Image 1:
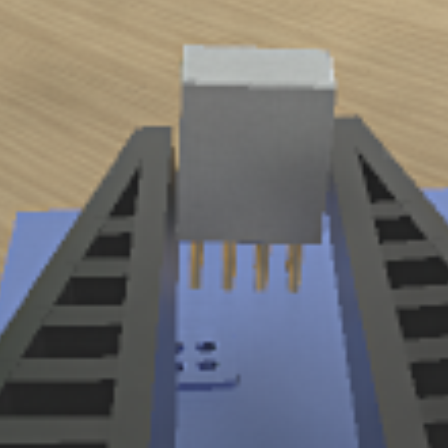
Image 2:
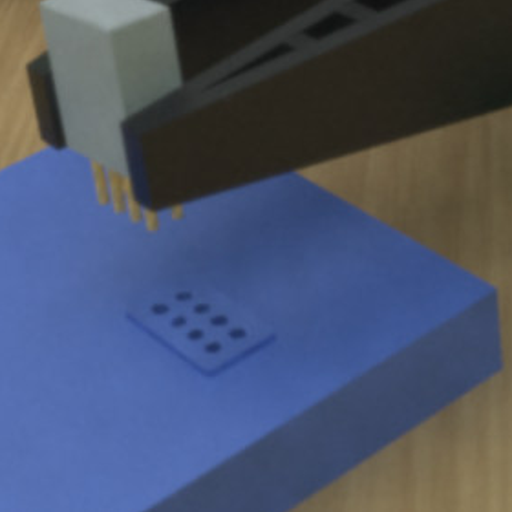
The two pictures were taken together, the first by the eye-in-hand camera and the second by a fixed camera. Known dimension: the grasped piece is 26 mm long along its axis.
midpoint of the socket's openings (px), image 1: (159, 357)
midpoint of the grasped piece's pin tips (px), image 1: (244, 278)
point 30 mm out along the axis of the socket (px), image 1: (136, 125)
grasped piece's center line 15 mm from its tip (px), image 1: (251, 162)
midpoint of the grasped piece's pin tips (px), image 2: (140, 209)
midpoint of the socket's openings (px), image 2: (198, 320)
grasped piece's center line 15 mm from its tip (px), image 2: (119, 94)
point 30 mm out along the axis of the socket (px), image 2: (162, 101)
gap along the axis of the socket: 11 mm
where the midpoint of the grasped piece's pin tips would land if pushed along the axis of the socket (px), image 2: (153, 282)
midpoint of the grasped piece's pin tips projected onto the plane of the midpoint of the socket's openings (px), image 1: (249, 356)
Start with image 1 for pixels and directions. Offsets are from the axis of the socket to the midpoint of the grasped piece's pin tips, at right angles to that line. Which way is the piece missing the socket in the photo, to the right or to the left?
It's missing it to the right.
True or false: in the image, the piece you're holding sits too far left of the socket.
False
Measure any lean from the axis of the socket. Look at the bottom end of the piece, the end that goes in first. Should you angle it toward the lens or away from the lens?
toward
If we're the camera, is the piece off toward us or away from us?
toward us
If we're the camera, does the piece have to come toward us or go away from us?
away from us
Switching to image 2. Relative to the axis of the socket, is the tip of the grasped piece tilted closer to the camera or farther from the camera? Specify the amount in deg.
7° closer
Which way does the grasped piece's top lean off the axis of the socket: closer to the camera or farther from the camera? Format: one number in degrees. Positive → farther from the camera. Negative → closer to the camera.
7
